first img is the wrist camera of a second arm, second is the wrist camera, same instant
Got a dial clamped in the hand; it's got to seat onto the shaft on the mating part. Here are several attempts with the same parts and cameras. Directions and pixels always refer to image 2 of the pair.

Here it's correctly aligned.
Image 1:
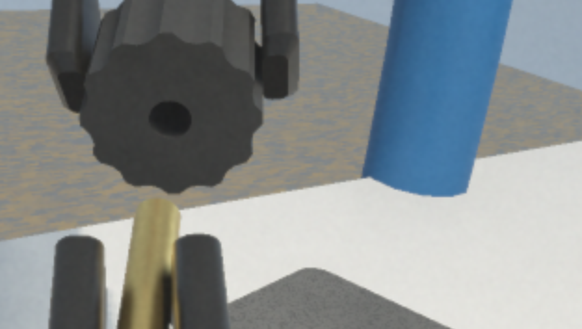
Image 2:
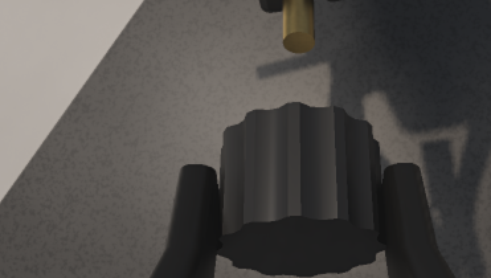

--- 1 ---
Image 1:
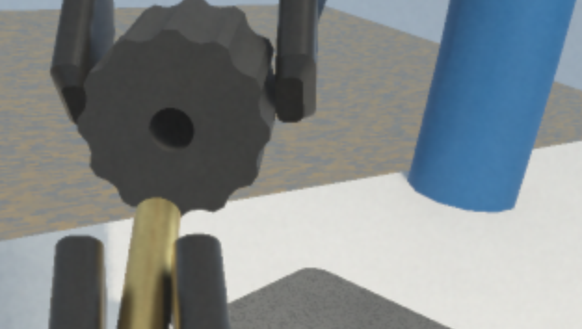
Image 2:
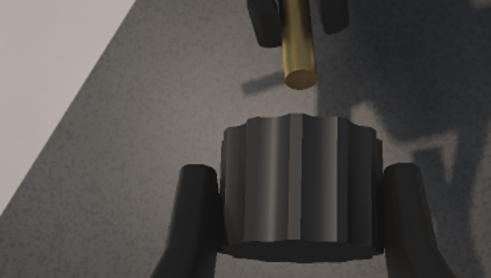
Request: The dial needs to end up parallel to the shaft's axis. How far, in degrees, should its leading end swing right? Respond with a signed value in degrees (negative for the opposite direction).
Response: -6.0
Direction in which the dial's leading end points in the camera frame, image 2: [0.01, -0.98, 0.19]

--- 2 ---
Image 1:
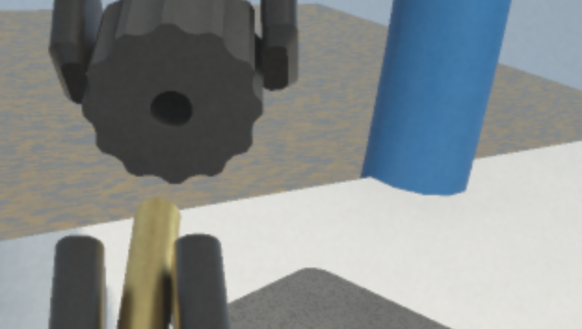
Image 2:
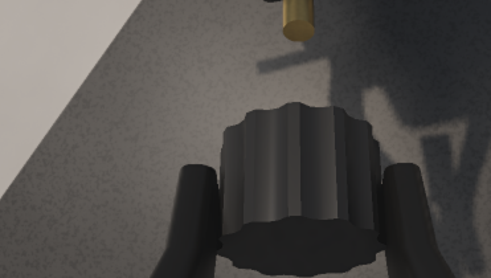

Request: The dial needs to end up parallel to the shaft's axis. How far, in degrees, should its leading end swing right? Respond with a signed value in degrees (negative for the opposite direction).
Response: 0.1
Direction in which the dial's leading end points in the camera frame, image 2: [-0.02, -0.92, 0.40]

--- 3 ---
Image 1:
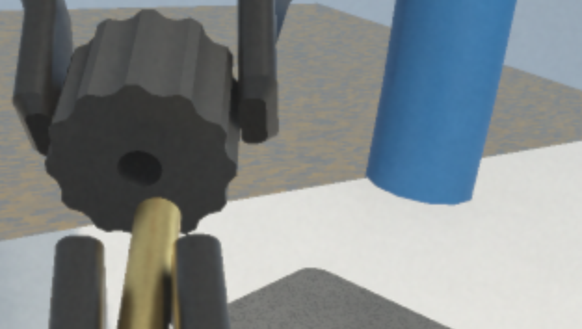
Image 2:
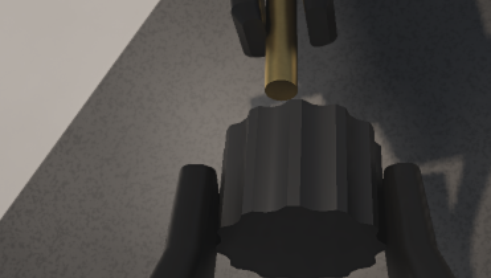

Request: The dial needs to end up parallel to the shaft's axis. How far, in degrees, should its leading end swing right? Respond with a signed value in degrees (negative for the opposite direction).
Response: -1.7
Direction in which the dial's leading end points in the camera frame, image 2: [0.01, -0.88, 0.47]

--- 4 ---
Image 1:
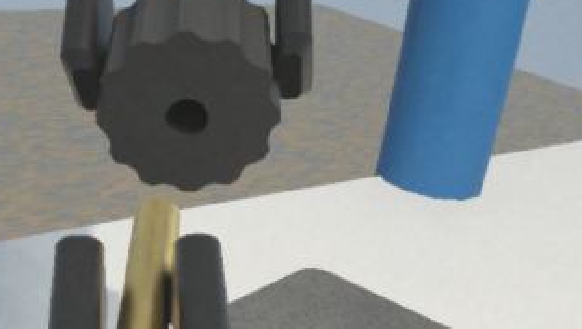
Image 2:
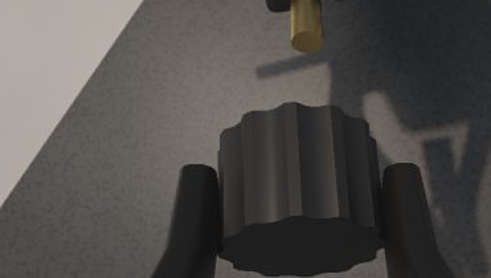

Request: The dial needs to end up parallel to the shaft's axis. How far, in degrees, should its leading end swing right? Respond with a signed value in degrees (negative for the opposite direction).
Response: 1.3
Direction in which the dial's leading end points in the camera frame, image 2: [-0.06, -0.92, 0.40]

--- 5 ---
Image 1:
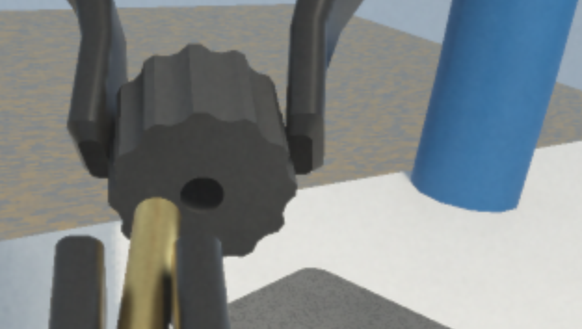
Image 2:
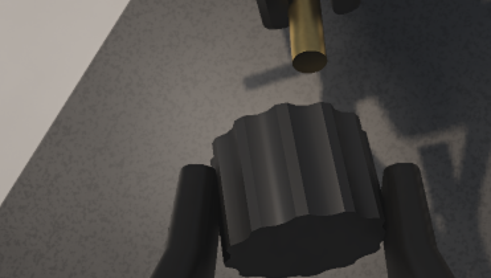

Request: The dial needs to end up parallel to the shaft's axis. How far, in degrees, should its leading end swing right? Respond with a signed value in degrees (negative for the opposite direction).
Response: 5.4
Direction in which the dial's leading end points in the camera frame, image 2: [-0.18, -0.90, 0.39]
